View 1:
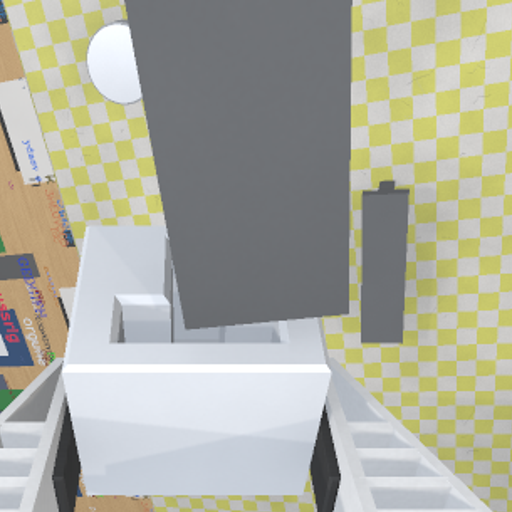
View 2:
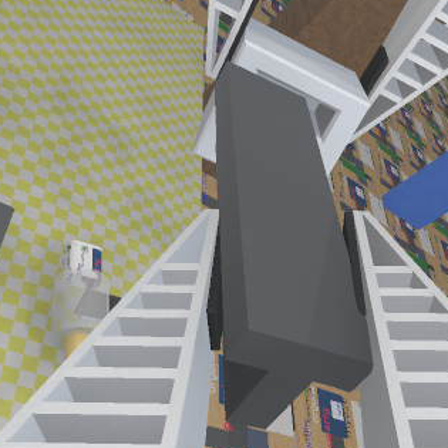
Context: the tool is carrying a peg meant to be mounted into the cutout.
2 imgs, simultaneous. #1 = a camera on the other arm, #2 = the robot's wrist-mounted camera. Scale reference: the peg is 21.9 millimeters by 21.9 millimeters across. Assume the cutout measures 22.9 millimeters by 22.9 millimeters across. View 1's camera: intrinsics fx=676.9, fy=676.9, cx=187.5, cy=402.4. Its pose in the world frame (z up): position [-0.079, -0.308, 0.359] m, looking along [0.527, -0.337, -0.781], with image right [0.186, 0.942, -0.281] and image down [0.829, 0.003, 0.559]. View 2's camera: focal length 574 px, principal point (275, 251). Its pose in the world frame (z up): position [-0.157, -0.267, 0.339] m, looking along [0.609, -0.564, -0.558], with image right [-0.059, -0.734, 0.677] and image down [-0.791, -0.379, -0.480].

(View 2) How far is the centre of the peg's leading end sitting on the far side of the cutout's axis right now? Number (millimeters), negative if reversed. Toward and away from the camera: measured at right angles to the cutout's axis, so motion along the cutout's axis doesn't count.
-5
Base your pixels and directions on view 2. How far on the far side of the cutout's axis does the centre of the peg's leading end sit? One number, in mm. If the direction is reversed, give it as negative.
-5
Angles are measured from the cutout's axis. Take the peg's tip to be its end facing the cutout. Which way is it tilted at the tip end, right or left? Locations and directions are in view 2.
left
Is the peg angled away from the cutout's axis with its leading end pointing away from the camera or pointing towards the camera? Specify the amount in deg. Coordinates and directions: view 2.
11° towards
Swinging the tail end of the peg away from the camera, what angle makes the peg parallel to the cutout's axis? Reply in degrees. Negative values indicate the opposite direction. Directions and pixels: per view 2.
-11
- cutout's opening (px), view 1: (198, 285)
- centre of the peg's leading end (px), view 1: (262, 278)
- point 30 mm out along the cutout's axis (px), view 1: (201, 82)
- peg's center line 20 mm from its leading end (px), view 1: (250, 143)
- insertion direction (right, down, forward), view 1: [0.00, 0.65, 0.76]
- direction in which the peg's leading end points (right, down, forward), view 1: [0.15, 0.74, 0.66]
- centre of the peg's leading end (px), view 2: (247, 115)
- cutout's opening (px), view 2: (277, 131)
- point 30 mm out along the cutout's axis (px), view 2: (281, 181)
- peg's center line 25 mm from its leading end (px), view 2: (253, 172)
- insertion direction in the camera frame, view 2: [-0.02, -0.54, 0.84]
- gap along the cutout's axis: 2 mm
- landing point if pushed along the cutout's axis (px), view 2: (247, 112)
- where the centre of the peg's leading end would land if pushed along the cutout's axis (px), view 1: (261, 289)
